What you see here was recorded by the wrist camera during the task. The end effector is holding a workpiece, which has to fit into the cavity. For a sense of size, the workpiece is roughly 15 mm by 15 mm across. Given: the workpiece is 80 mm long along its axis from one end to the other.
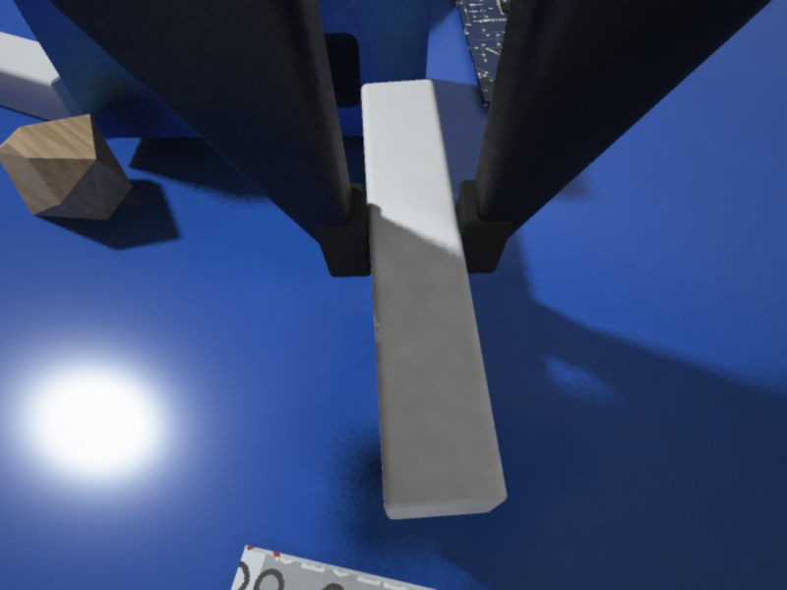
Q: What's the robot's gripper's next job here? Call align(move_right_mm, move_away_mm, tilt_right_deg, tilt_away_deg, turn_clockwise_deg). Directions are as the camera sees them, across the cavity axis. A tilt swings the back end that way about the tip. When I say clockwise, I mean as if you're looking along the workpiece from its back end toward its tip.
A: align(-17.3, -0.8, -3, -3, 2)
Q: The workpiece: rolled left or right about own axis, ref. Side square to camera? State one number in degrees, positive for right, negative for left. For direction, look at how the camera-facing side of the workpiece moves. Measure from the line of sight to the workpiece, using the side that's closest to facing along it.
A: 4
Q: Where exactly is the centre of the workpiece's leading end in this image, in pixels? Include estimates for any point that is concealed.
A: [397, 111]
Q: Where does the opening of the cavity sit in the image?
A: [321, 72]
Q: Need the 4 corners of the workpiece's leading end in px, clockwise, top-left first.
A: [362, 84], [431, 79], [429, 135], [367, 140]
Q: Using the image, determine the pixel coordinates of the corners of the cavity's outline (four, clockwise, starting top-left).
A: [274, 33], [357, 32], [362, 107], [289, 108]
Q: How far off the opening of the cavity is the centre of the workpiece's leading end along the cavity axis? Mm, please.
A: 11.0 mm
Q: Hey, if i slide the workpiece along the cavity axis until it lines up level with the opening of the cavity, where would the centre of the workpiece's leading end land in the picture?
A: [396, 82]
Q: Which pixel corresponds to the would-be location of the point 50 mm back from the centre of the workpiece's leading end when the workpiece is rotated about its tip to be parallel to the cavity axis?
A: [404, 304]
